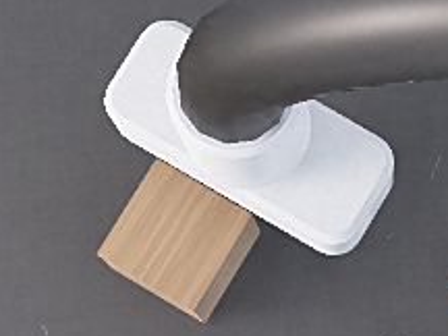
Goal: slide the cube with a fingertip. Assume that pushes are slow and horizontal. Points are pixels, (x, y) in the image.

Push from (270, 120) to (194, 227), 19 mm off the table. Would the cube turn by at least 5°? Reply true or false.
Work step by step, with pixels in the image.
In the image, it goes mostly down.
The center of mass is at (181, 242).
The push's line passes through the center of mass.
Pushing down, through the center of mass, slides it with almost no turn.
Answer: false
